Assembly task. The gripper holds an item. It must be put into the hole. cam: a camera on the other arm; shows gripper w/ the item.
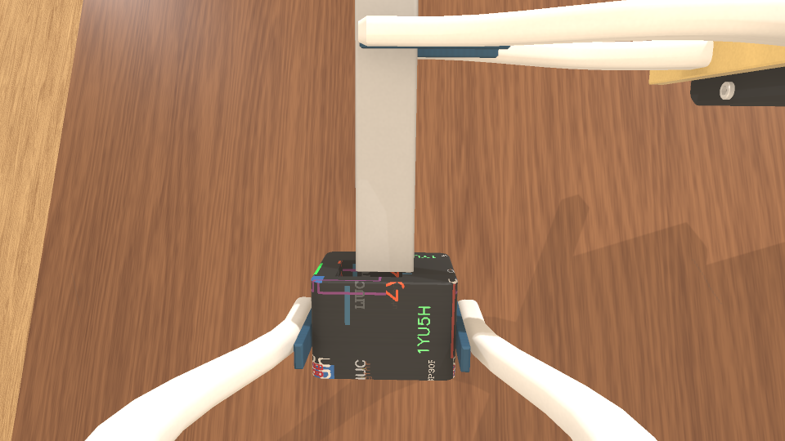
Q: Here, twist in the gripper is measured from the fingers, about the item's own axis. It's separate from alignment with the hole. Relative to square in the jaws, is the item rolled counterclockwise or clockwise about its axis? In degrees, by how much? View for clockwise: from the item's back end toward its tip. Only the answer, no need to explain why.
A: 0.0°
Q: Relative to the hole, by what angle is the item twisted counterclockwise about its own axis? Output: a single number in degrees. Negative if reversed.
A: 0.0
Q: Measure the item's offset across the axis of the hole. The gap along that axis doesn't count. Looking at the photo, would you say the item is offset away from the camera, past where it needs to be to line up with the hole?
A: Yes
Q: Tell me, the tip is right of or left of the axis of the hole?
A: right
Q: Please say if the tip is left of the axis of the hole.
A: no
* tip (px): (385, 264)
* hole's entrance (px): (370, 268)
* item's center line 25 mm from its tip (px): (386, 171)
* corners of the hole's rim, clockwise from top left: (342, 260), (402, 260), (402, 277), (335, 276)
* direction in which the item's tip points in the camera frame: [-0.01, 0.98, 0.18]
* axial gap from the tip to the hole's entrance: 0 mm
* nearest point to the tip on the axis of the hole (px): (370, 267)
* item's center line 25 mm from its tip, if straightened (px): (386, 171)
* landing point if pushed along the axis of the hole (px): (385, 265)
